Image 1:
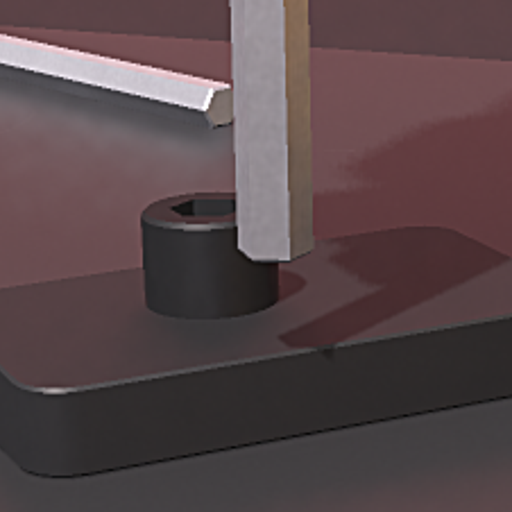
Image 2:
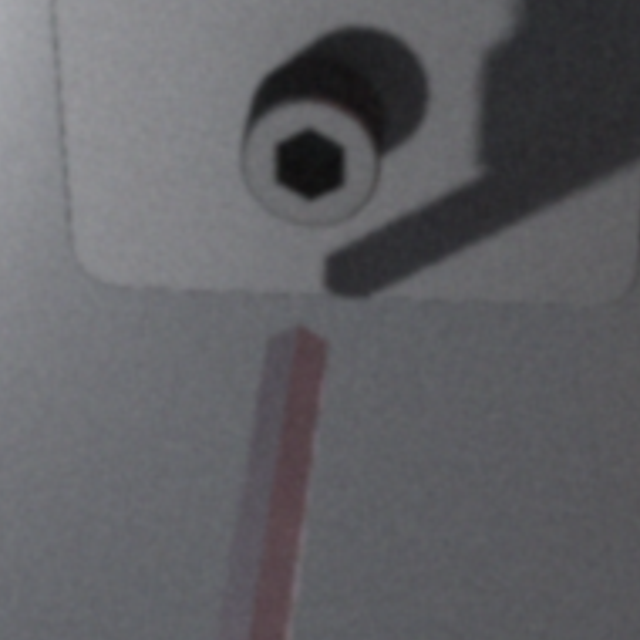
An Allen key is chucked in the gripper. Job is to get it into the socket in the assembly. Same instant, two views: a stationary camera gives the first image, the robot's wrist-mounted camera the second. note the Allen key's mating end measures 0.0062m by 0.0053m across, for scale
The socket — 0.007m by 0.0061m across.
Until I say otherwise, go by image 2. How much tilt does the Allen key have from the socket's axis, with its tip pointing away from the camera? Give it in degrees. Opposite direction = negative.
-4

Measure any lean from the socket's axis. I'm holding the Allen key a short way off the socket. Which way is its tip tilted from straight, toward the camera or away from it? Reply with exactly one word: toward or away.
toward

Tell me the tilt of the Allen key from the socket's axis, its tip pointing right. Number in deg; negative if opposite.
0

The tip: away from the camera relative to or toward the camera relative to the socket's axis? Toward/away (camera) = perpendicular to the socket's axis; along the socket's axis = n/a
Away
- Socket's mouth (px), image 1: (208, 207)
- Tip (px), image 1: (275, 252)
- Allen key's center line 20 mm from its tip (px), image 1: (269, 13)
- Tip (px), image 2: (298, 351)
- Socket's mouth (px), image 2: (310, 164)
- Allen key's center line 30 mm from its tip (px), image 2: (265, 563)
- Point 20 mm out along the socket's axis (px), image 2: (292, 279)
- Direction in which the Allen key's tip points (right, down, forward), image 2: [0.02, -0.68, 0.73]
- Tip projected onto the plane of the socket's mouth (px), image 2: (298, 349)
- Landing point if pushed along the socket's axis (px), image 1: (275, 256)
